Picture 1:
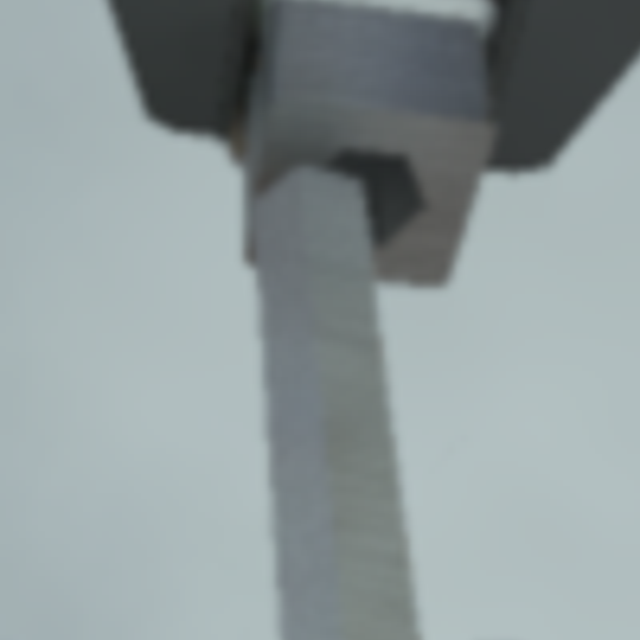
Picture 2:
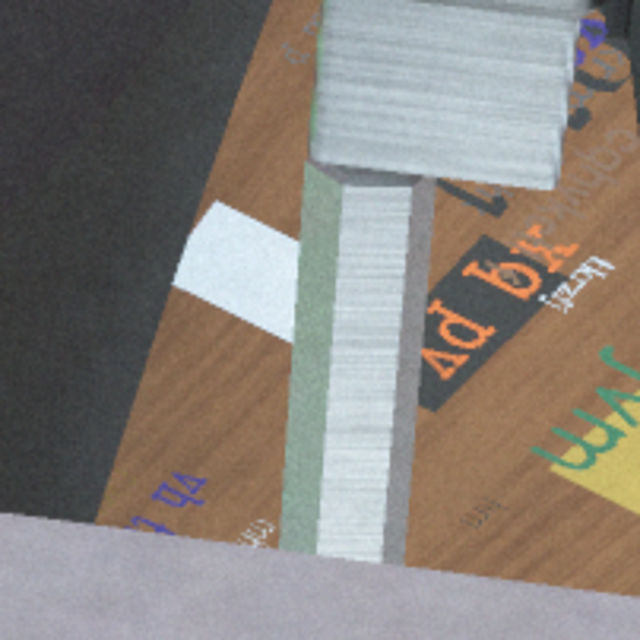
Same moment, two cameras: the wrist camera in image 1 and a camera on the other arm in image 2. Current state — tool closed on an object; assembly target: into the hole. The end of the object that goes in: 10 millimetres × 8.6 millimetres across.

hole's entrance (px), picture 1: (364, 199)
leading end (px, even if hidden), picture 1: (310, 214)
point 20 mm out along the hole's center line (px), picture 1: (374, 375)
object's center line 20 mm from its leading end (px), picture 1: (327, 383)
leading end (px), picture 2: (372, 155)
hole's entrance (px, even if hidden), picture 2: (437, 125)
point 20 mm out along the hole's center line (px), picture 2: (409, 360)
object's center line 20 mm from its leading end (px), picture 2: (353, 397)
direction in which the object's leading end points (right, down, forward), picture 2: [0.07, -0.96, -0.26]
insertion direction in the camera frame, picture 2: [0.09, -0.94, -0.32]
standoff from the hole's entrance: 3.0 mm
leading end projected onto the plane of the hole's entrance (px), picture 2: (376, 119)
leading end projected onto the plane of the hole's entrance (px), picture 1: (310, 190)
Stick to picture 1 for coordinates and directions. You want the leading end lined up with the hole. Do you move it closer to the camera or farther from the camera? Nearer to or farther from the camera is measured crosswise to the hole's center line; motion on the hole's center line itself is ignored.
farther
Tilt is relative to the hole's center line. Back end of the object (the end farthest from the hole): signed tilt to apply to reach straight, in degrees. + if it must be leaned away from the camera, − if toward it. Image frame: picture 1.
3.2°
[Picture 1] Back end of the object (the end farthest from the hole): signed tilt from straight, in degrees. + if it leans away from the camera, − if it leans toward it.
-3.2°
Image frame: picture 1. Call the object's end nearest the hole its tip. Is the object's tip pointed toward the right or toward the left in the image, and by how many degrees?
Toward the left, 2.5°
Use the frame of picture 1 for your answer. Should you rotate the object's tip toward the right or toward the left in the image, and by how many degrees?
Toward the right, 2.5°
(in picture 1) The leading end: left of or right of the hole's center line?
left
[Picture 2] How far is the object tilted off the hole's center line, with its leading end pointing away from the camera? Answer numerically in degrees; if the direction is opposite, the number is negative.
3.7
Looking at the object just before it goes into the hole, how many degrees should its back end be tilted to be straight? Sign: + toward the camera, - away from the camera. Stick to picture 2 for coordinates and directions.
-3.7°
